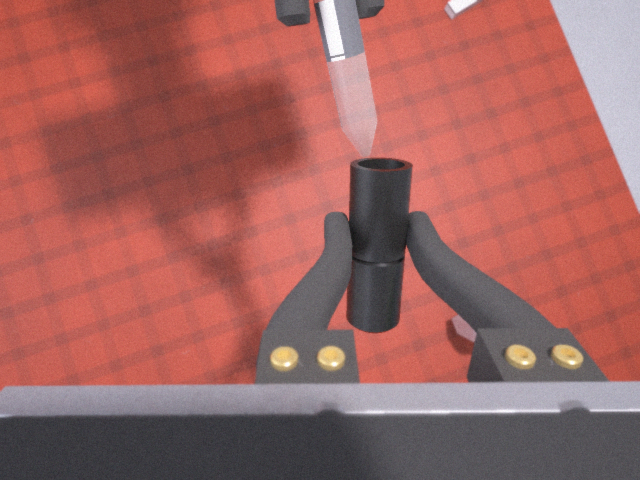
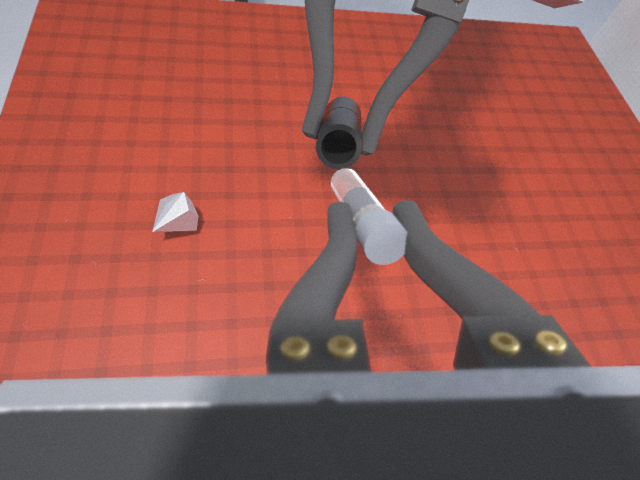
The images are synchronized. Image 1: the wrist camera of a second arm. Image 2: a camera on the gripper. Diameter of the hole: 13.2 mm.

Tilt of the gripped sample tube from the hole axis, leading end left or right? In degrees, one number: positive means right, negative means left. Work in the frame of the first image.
13.2
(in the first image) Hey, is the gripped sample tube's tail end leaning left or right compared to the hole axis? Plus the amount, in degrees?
left, 13.2°
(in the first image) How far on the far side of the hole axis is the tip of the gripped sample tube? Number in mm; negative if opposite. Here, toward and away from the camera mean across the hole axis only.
9.1
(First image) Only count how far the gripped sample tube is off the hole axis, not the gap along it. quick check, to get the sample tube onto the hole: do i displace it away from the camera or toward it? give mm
toward the camera, 9.1 mm
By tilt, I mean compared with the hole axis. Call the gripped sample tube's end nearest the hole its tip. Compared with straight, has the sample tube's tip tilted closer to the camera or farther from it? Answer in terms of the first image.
Farther from the camera.
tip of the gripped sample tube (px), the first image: (365, 155)
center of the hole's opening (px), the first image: (381, 163)
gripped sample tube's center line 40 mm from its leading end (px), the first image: (335, 8)
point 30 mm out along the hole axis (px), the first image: (387, 46)
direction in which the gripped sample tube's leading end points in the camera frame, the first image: [0.25, 0.85, 0.46]
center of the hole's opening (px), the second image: (338, 147)
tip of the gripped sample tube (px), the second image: (339, 173)
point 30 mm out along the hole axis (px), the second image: (335, 176)
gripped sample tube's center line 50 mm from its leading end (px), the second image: (378, 232)
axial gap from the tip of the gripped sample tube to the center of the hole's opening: 0.5 mm
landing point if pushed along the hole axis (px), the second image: (339, 173)
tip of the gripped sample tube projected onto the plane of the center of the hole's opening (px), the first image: (365, 156)
